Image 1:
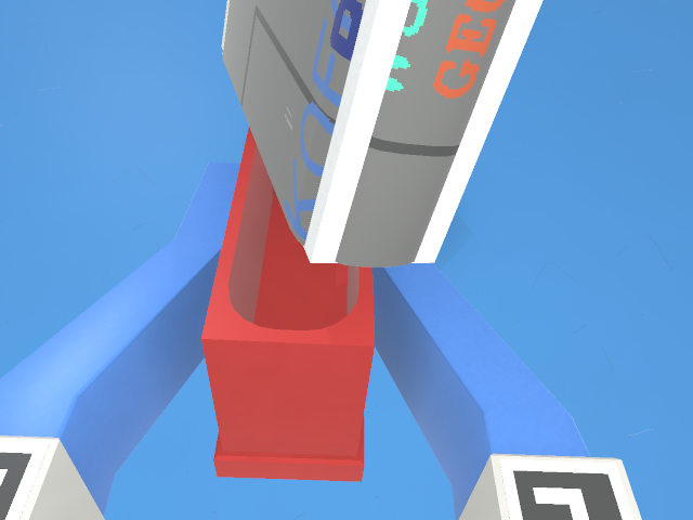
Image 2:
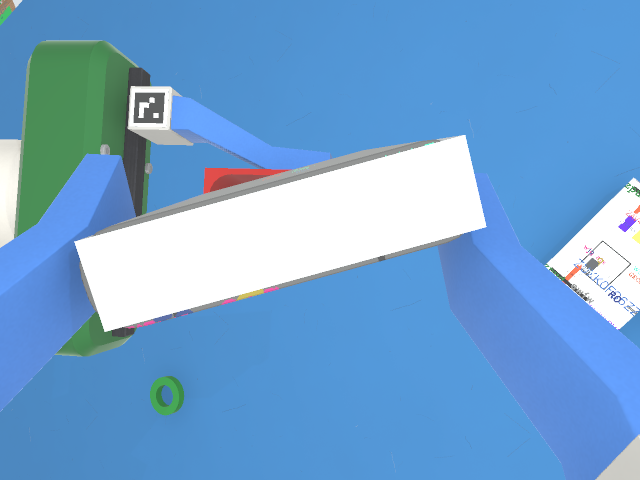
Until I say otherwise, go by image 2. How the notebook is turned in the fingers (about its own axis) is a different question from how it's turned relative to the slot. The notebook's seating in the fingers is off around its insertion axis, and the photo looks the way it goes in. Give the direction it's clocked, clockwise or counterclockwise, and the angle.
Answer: counterclockwise, 18°
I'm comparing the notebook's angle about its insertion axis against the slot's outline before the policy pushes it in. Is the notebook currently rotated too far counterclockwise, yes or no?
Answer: Yes.
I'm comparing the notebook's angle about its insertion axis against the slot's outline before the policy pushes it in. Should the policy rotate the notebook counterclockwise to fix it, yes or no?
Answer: No.
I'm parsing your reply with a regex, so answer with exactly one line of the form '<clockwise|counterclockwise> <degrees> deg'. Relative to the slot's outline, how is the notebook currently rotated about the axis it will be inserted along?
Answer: counterclockwise 17 deg
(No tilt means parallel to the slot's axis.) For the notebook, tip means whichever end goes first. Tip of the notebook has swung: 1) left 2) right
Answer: 1
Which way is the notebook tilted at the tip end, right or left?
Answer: Left
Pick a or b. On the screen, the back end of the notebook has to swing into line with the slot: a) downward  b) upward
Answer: b
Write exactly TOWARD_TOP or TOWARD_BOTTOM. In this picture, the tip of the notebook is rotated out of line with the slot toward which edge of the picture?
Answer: TOWARD_TOP
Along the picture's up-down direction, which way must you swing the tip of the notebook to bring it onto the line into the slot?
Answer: Downward
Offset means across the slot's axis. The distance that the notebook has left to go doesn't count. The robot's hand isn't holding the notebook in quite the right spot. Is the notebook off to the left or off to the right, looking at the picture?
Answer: It's off to the left.
